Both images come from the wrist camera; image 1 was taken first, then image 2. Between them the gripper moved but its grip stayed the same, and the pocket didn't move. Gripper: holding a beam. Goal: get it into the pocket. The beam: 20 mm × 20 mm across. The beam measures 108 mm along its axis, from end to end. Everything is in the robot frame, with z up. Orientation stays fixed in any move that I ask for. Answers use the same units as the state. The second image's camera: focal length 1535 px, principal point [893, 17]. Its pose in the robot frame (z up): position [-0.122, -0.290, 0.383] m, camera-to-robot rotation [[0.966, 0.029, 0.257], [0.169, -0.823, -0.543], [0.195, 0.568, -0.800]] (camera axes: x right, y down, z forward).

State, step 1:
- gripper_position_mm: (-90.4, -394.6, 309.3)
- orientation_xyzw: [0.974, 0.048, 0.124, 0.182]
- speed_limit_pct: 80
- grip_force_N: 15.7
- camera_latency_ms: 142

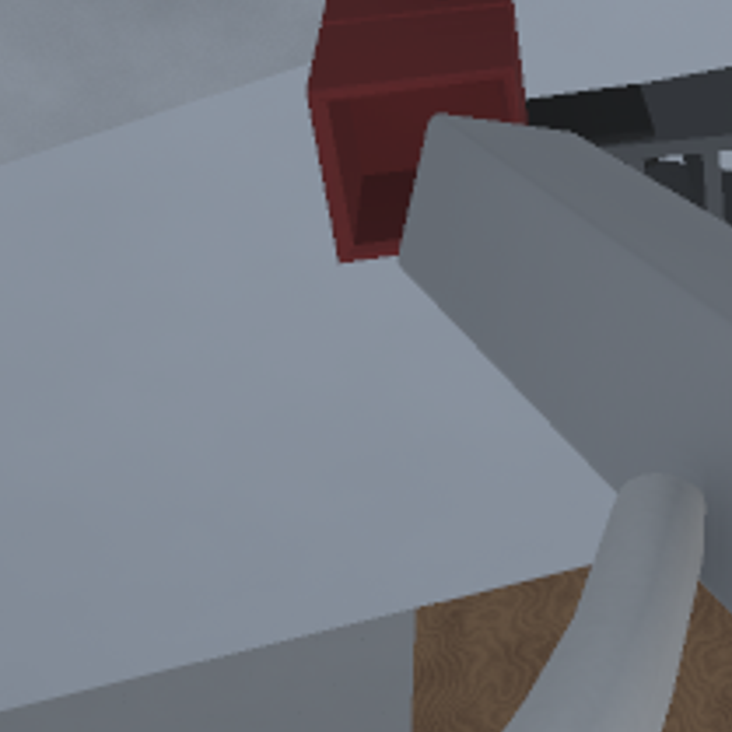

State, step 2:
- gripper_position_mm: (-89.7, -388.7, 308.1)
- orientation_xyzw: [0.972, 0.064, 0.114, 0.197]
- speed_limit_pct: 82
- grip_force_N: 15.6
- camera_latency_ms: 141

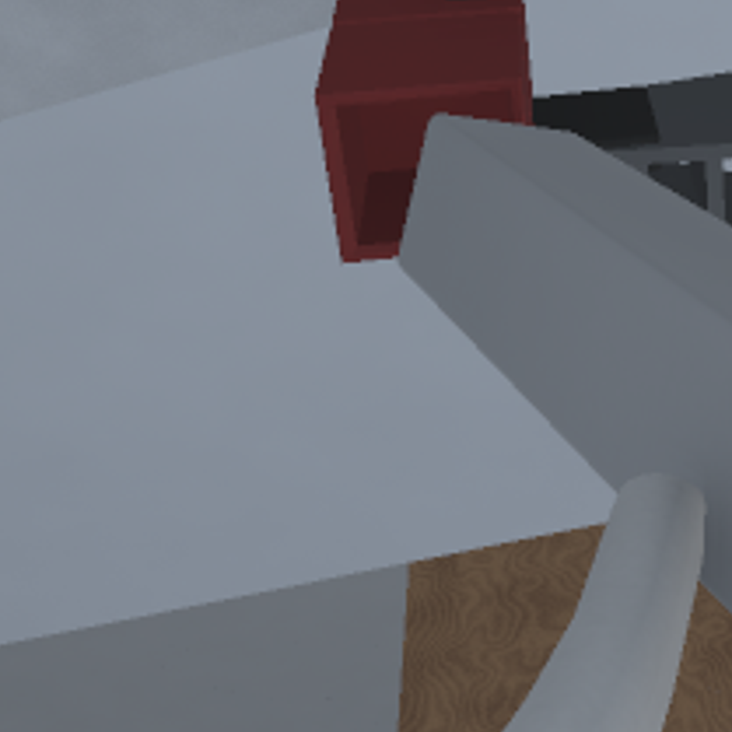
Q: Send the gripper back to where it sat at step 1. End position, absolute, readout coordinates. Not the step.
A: (-90.4, -394.6, 309.3)
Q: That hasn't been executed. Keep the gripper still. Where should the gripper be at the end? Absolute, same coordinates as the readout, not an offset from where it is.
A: (-89.7, -388.7, 308.1)
